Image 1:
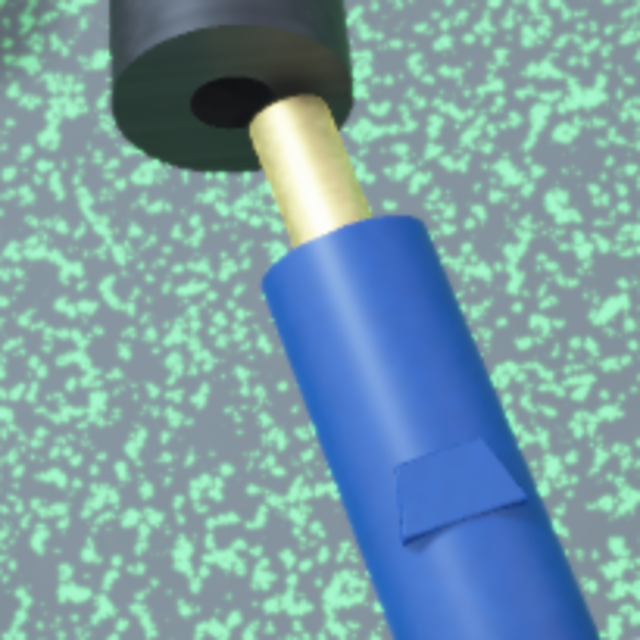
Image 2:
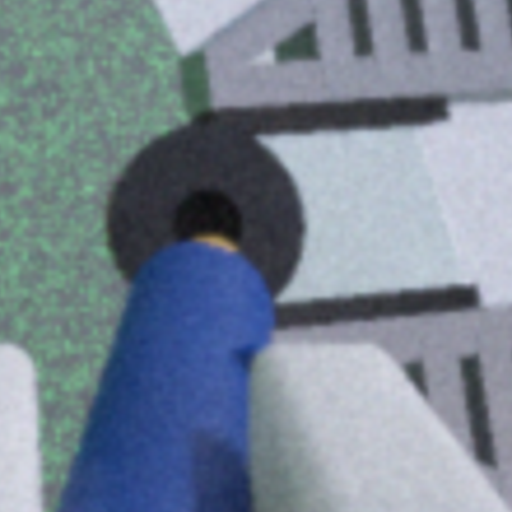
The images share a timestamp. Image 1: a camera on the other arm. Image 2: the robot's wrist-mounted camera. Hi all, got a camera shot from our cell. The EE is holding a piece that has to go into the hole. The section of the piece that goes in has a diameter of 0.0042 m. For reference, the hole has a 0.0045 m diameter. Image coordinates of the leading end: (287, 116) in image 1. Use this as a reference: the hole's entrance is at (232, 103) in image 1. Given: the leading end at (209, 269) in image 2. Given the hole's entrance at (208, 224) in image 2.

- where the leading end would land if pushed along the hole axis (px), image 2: (208, 269)
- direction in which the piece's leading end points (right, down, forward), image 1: [-0.31, -0.85, 0.43]
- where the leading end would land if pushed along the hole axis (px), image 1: (286, 104)
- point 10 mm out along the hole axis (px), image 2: (219, 223)
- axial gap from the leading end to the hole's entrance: 0.7 mm
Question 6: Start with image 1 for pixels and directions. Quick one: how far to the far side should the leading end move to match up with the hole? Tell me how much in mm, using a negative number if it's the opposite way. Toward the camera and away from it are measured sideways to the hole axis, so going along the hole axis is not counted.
-0.5
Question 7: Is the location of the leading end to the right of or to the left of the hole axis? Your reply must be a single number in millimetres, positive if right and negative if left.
+2.7
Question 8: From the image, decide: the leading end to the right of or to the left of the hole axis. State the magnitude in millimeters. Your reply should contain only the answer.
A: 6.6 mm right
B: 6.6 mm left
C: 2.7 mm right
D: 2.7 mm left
C
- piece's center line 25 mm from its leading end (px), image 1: (470, 576)
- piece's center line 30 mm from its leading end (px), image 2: (166, 471)
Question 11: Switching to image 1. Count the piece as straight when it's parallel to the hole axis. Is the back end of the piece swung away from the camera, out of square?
Yes
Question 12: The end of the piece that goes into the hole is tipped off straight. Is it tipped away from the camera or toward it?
toward
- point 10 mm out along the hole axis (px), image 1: (243, 266)
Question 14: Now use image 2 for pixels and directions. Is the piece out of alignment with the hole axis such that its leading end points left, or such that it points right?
right
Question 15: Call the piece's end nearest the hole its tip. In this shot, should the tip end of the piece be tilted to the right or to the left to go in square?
It should be tilted to the left.
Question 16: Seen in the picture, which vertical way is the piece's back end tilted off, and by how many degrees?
Down, 17°
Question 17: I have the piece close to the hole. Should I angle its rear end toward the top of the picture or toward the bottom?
Top
